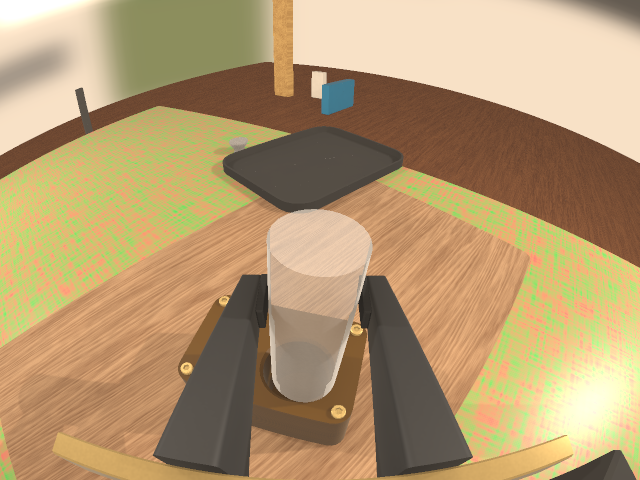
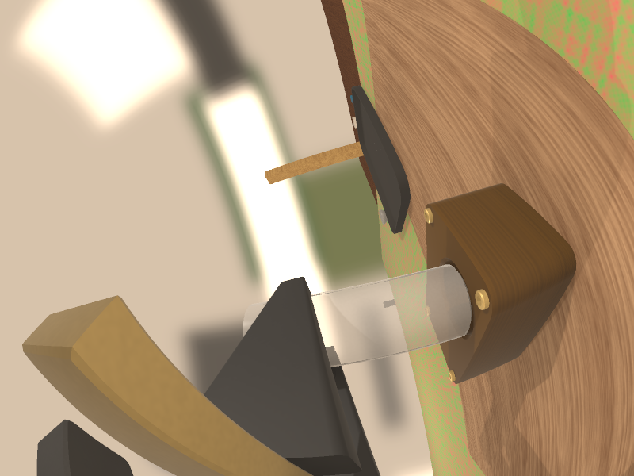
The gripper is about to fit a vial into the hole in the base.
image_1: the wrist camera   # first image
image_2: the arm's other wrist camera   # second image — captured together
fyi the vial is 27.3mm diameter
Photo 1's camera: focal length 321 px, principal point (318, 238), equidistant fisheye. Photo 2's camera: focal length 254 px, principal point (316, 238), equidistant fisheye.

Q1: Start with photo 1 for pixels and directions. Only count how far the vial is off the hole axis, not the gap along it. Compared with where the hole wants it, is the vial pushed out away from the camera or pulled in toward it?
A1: Pulled in
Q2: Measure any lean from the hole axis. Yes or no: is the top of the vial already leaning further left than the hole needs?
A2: no
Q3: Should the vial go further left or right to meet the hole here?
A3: left
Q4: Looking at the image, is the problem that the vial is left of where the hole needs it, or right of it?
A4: It's right of it.
